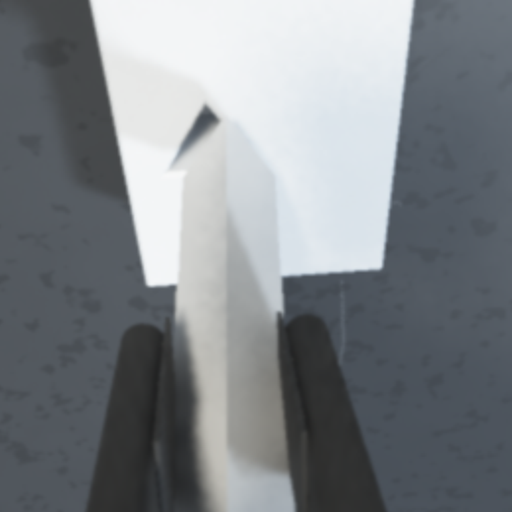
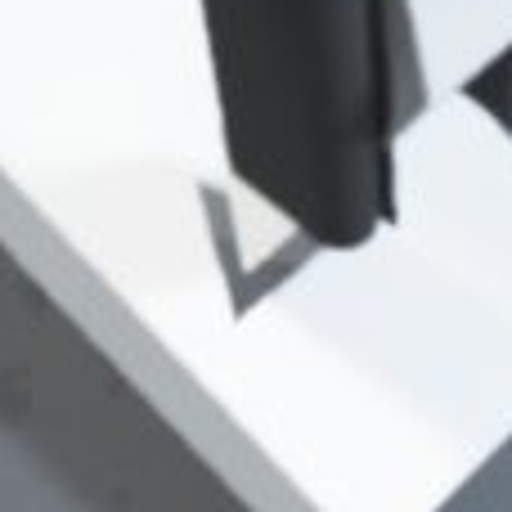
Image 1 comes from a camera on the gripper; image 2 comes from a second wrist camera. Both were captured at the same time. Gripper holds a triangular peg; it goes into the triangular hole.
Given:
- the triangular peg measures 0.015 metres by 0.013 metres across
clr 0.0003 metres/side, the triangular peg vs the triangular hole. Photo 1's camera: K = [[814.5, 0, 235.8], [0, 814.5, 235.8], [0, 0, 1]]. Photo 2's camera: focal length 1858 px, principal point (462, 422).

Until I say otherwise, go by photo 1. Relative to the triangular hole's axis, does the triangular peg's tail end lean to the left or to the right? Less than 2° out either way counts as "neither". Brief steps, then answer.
Leading end at (227, 155)
50 mm back along its center line: (229, 449)
If it were straight, that would be at (248, 438)
The difference has a component of 19.9 px to the left
At about 8.62 px/mm, that's 19.9 / 8.62 = 2.3 mm
Its tail end leans asin(2.3 / 50) = 3° that way, so its leading end points to the right
=> Left
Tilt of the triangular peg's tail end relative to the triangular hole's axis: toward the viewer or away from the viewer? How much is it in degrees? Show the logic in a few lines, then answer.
If it were straight, the triangular peg would be seen about 40° from end-on
It's seen about 43° from end-on
Its tail end leans 43 - 40 = 3° away from the viewer, so its leading end points toward the viewer
=> Away, 3°
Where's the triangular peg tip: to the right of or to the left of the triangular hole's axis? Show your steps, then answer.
Leading end at (227, 155), triangular hole at (210, 150)
Gap along the axis ≈ 4.8 mm
Pushed straight in, it lands at (226, 136)
Its miss has a component of 17.2 px to the right
Scale that way ≈ 6.15 px/mm
Offset = 17.2 / 6.15 = 2.8 mm
=> Right
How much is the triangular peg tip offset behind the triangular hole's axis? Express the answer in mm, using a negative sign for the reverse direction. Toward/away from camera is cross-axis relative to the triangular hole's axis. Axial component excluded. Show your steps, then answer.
Photo 1: leading end at (227, 155), triangular hole at (210, 150)
Photo 2: leading end at (270, 196), triangular hole at (259, 246)
Let g be the gap along the axis, d the offset away from photo 1's camera, and s the offset to the right in photo 1
s ≈ 2.8 mm
In photo 1 it looks 0.9 mm out along the axis: 0.64 g + 0.77 d - 0.01 s = 0.9
In photo 2 it looks -2.3 mm across the axis (right is positive): 0.98 d + 0.17 s = -2.3
Solving: g = 4.9 mm, d = -2.8 mm
=> -2.8
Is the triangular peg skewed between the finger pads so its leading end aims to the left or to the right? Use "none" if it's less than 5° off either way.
none
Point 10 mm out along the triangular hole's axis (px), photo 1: (212, 192)
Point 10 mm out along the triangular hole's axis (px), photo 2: (280, 218)
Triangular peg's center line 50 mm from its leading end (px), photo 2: (415, 49)
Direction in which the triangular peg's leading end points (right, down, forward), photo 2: [-0.32, 0.12, 0.94]
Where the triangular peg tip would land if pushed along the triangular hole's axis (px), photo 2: (260, 210)
